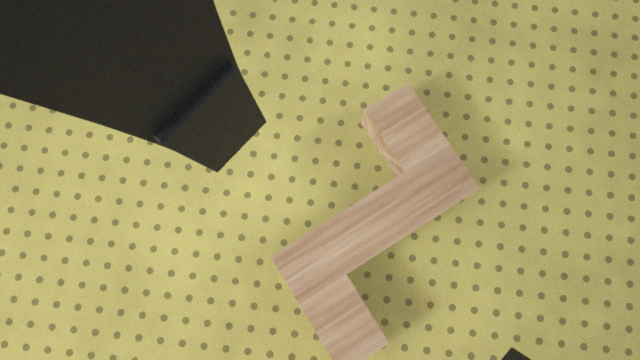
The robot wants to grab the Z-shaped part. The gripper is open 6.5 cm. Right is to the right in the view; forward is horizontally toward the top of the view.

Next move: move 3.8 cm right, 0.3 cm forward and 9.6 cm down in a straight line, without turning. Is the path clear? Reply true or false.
true
